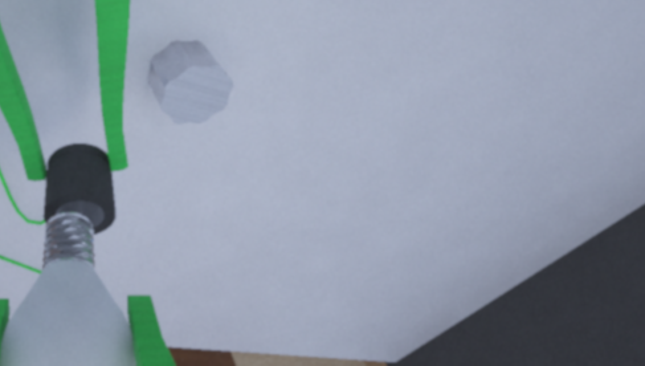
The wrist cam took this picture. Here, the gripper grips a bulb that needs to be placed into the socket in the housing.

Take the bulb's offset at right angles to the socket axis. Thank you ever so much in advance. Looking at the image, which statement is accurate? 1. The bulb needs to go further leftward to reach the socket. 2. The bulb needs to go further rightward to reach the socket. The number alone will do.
2
